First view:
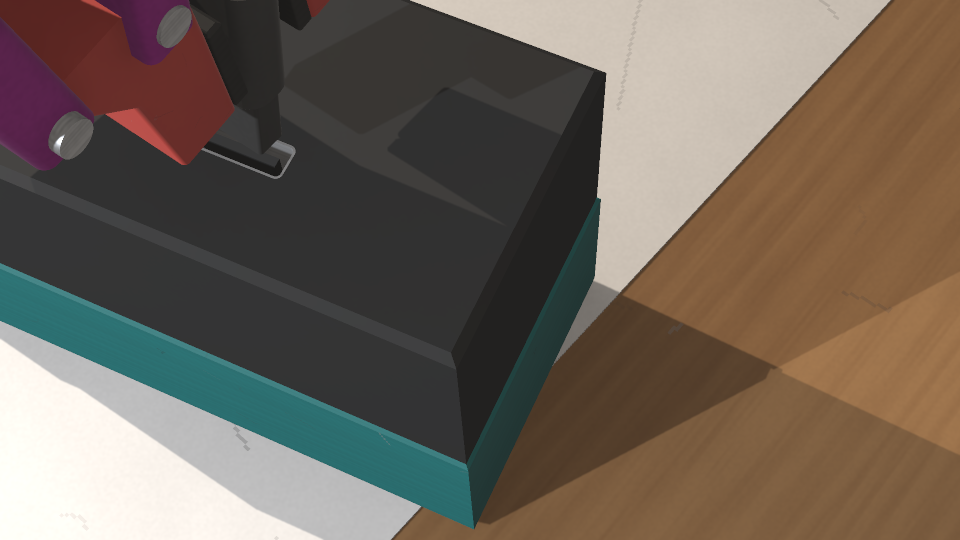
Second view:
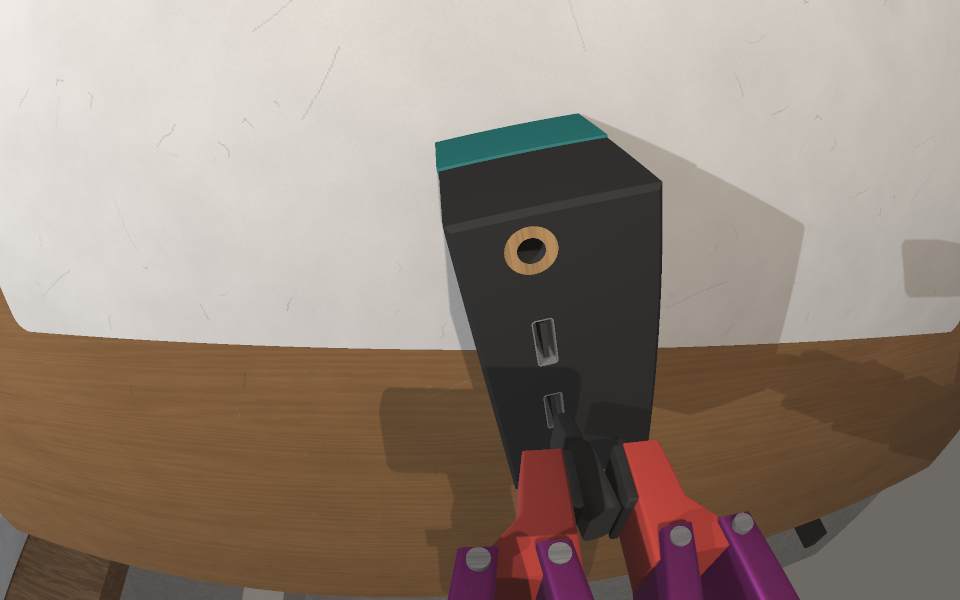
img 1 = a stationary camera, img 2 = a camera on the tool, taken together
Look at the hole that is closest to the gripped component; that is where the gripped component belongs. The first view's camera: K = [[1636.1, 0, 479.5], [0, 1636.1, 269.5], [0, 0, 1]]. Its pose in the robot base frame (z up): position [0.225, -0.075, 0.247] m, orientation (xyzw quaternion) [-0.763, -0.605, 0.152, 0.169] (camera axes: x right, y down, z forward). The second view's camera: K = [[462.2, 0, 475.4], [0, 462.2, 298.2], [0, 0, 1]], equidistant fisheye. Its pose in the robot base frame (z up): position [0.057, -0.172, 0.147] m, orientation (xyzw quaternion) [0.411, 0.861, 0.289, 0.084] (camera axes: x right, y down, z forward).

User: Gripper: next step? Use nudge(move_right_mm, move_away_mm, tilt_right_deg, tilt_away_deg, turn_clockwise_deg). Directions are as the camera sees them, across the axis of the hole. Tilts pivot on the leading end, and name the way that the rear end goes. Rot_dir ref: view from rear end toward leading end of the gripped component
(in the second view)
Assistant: nudge(0.0, 0.0, -6, -2, -11)

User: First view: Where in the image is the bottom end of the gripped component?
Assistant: (230, 118)

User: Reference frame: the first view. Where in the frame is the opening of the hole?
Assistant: (239, 144)

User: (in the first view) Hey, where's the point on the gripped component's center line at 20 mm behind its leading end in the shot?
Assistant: (216, 15)

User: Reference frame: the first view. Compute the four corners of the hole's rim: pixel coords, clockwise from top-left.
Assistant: (200, 111), (295, 149), (278, 178), (183, 140)

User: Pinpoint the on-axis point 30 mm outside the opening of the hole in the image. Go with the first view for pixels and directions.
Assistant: (196, 9)

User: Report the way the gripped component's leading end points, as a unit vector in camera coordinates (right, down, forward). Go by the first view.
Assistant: [-0.05, 0.52, 0.85]

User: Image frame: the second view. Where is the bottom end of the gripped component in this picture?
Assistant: (559, 428)

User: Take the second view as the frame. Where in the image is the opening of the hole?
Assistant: (554, 410)

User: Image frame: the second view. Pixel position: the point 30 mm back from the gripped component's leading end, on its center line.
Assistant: (601, 523)

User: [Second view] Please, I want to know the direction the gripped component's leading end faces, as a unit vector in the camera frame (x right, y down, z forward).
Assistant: [-0.21, -0.56, 0.80]

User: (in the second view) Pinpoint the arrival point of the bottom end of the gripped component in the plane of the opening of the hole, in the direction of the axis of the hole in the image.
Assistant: (554, 410)

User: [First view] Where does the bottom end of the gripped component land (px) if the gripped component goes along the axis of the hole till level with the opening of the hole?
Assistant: (238, 144)

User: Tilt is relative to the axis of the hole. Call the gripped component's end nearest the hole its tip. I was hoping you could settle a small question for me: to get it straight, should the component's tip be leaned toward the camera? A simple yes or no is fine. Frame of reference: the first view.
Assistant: No

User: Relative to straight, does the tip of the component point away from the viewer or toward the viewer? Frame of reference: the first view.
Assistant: toward
